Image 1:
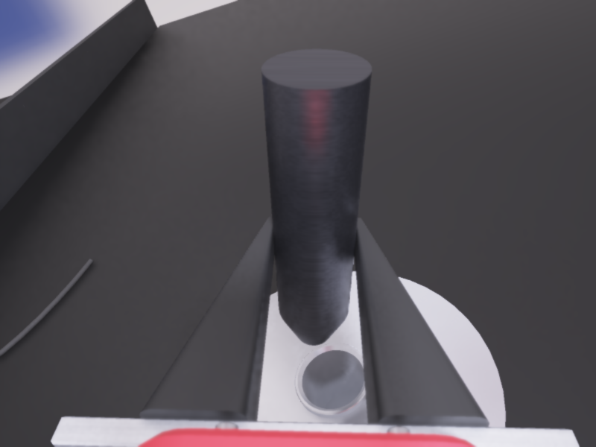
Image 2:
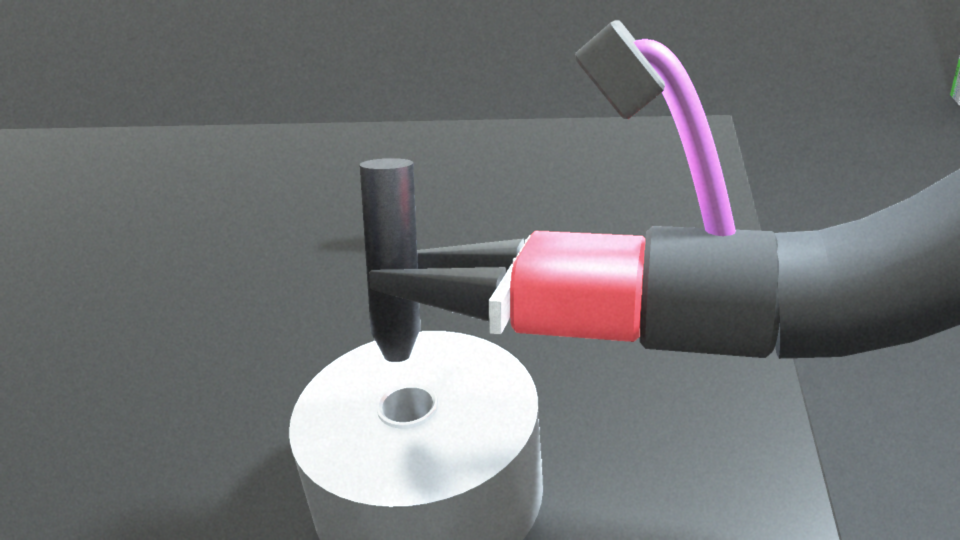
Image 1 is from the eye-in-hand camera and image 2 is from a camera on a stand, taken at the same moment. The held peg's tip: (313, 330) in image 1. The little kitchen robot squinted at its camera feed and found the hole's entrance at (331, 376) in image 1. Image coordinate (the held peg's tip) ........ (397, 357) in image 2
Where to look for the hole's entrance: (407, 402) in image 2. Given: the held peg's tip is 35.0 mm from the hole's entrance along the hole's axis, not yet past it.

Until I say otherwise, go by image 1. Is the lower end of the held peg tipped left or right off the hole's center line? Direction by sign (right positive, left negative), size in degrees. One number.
-14

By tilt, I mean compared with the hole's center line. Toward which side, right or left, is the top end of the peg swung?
right

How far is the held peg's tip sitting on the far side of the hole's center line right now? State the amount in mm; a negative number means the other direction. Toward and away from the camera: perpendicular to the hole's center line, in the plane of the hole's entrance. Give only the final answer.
1.0

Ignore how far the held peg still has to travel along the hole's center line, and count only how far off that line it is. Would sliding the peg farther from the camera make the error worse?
Yes

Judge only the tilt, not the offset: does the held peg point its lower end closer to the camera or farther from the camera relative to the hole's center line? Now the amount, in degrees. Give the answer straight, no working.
farther, 6°

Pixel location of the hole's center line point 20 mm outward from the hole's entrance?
(321, 352)

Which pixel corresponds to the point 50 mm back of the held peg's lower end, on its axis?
(314, 245)

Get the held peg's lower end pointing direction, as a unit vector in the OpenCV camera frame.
[0.01, 0.76, 0.65]

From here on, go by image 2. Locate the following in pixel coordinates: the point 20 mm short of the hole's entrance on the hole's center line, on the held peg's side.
(402, 376)

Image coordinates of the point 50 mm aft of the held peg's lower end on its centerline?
(392, 275)

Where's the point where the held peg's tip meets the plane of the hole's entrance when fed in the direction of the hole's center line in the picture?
(405, 402)

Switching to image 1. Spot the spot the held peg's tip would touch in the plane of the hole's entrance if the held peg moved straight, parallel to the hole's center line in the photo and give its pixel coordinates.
(332, 373)
